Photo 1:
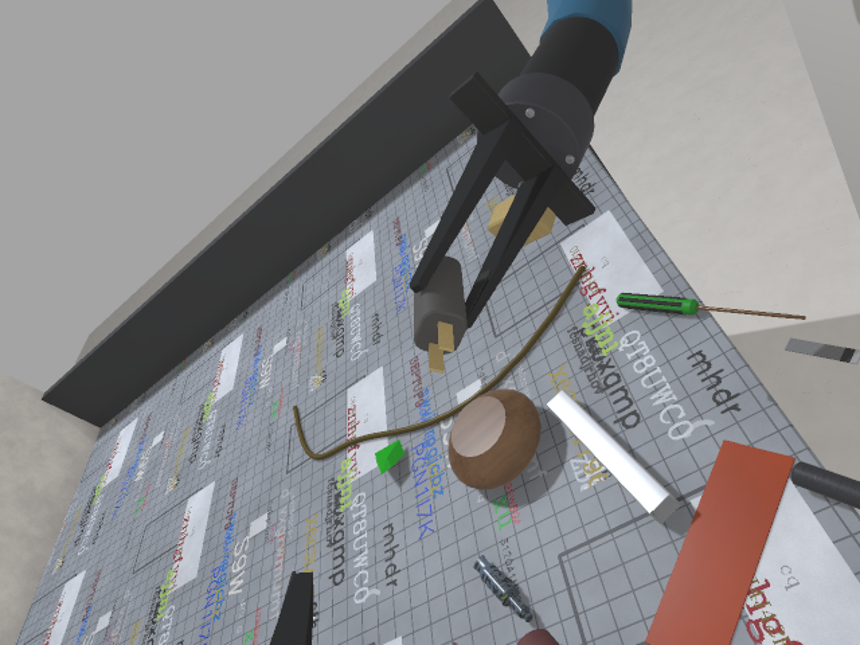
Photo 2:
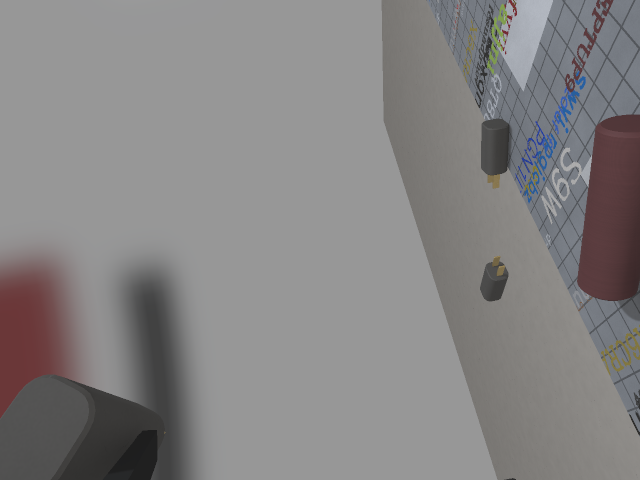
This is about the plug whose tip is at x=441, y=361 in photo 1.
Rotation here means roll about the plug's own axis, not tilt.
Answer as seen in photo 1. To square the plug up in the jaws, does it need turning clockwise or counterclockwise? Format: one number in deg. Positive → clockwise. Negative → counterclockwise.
27

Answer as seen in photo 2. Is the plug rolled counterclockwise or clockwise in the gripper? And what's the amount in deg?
clockwise, 27°
